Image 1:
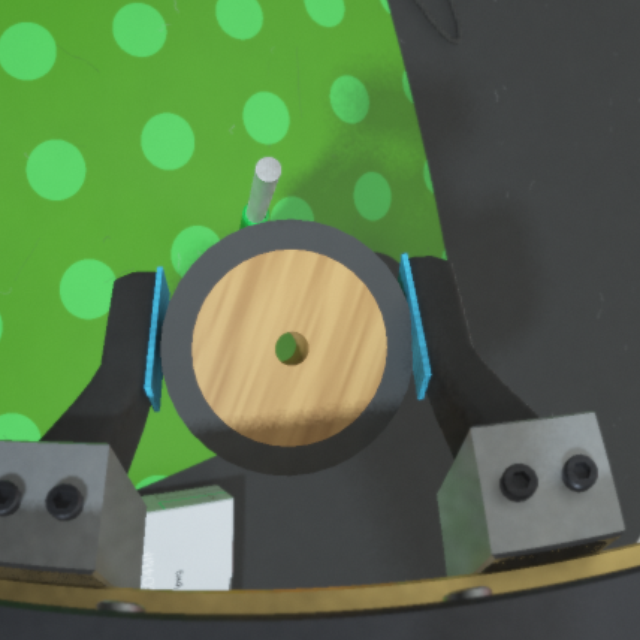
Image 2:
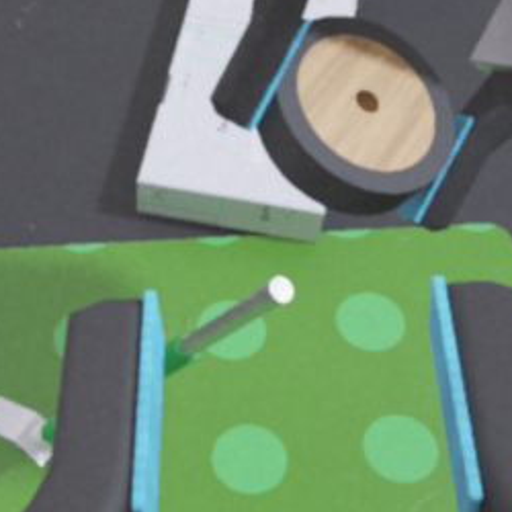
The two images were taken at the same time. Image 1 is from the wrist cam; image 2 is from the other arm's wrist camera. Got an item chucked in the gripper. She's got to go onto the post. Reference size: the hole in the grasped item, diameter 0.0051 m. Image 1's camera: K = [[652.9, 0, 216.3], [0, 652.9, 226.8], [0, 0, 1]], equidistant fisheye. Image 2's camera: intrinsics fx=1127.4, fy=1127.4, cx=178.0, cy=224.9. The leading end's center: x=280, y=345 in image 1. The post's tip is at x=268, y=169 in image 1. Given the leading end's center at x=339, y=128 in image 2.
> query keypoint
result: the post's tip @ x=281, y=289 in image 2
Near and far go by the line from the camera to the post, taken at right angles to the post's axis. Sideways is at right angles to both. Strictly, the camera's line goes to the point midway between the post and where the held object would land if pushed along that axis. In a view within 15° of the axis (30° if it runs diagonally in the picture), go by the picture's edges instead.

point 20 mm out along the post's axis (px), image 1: x=277, y=136
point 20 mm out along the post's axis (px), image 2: x=336, y=255
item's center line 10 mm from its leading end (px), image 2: x=365, y=103
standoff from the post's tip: 10.5 mm
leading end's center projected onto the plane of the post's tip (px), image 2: x=312, y=150
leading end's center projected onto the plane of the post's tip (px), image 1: x=274, y=345
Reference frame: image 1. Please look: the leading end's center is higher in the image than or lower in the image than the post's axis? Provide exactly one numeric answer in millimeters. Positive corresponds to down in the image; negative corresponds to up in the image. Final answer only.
32.5
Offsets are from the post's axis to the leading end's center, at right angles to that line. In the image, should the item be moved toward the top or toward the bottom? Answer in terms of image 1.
Top
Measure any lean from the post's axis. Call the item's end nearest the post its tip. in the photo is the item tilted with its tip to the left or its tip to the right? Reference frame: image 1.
left
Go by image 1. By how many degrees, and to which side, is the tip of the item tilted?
4° to the left
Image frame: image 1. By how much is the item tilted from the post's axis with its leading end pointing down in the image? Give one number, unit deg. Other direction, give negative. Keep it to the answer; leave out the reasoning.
-2
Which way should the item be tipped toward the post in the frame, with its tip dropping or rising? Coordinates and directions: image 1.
dropping
